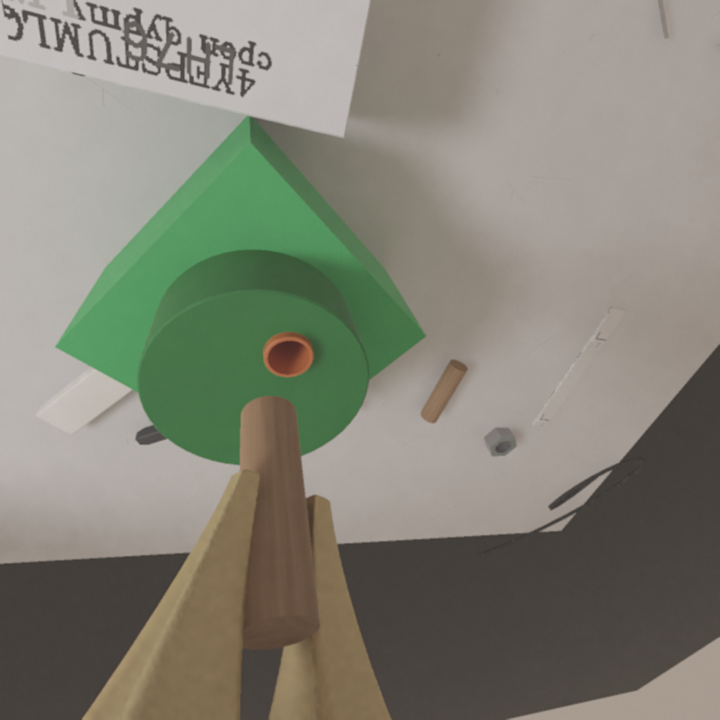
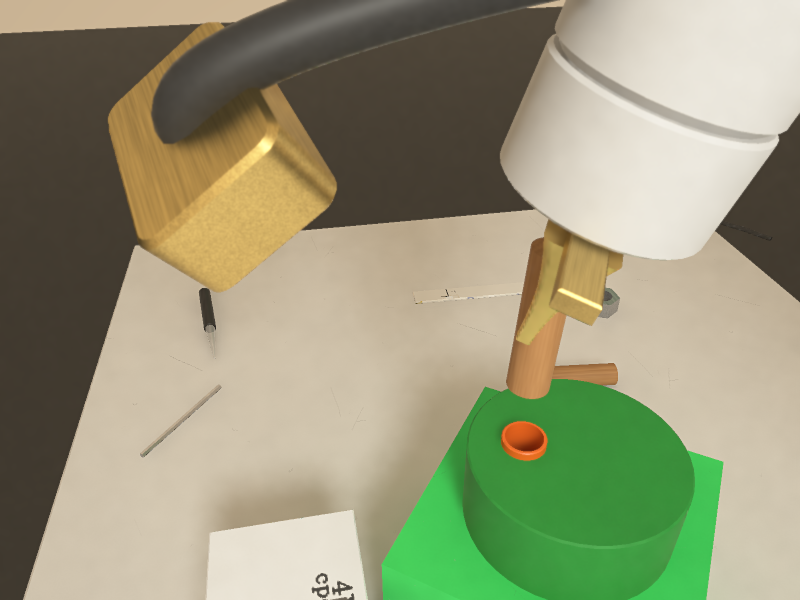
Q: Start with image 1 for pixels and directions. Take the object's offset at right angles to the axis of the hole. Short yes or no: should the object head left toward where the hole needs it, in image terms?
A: No

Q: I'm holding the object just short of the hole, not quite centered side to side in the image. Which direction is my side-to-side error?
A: Leftward.

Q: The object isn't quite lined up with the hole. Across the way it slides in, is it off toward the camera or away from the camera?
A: toward

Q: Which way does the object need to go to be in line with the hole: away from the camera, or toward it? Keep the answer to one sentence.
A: It needs to go away from the camera.

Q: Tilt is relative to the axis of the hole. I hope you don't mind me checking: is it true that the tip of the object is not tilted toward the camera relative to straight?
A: No

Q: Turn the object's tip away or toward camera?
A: away
